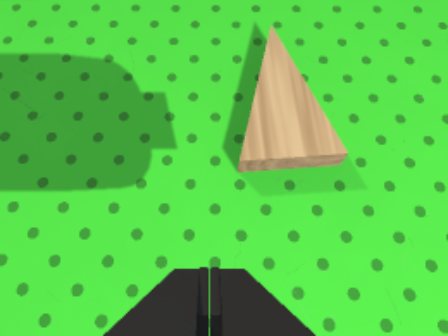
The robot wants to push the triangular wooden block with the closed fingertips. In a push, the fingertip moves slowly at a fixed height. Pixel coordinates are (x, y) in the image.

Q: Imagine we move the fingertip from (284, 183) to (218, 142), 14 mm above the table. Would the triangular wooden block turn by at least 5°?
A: Yes
